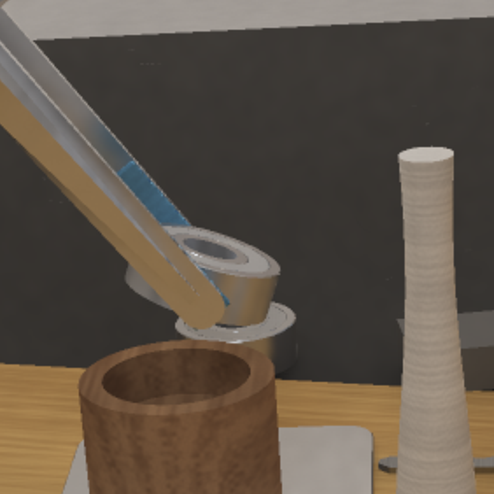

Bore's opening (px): (176, 375)
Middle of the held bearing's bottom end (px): (195, 296)
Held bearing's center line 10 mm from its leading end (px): (207, 258)
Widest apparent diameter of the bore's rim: 149 px
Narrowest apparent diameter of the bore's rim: 56 px
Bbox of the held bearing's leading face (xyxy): [124, 268, 265, 325]
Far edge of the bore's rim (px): (174, 348)
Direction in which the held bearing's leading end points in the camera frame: [-0.27, 0.90, 0.34]
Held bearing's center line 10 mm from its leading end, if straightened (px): (192, 257)
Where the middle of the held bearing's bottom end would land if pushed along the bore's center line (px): (201, 364)

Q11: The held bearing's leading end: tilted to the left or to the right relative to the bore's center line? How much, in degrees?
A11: 20° left

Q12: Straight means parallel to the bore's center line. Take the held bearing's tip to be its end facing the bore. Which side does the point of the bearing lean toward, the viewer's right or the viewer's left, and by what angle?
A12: The viewer's left, 20°

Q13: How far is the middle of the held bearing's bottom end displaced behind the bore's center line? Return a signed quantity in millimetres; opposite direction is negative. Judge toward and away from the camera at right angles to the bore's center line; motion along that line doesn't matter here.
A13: 6.3

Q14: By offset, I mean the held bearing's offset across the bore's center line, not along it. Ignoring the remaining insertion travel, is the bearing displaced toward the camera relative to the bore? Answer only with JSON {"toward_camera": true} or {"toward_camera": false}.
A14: {"toward_camera": false}

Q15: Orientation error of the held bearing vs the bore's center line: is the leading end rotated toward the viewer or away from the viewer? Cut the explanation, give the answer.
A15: Toward

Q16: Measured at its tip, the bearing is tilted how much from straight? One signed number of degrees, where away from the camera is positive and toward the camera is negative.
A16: -3°
